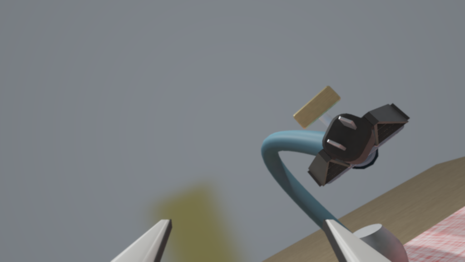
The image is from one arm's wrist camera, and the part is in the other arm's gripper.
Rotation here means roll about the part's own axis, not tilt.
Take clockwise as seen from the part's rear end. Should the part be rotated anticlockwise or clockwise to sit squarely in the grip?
Anticlockwise
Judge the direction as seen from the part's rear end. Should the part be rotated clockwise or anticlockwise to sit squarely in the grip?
Anticlockwise
